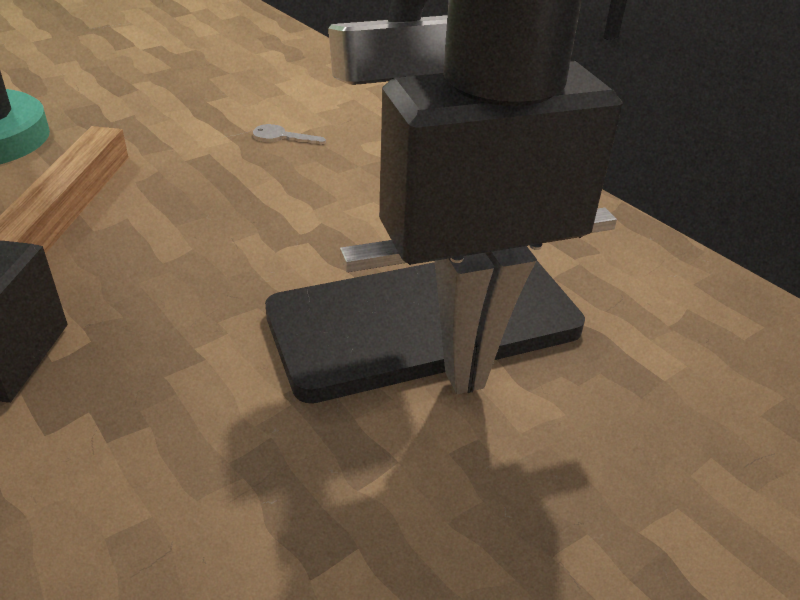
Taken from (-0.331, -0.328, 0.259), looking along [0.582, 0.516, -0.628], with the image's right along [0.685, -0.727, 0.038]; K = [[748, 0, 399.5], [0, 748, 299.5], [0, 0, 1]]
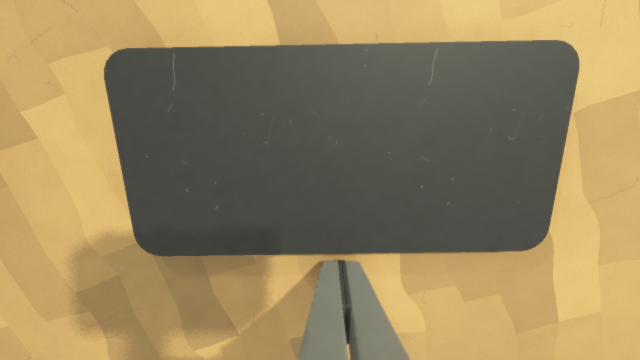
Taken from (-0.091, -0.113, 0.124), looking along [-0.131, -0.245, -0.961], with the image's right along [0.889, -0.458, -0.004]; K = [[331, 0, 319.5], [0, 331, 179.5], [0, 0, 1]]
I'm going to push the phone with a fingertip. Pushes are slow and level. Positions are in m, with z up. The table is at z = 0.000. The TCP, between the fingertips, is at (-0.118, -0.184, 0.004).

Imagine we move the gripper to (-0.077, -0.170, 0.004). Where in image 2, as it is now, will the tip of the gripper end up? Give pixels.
(420, 205)

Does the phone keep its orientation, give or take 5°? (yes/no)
no

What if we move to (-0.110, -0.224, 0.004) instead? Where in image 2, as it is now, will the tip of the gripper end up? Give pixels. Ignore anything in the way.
(399, 340)

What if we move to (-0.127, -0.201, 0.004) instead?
(340, 314)
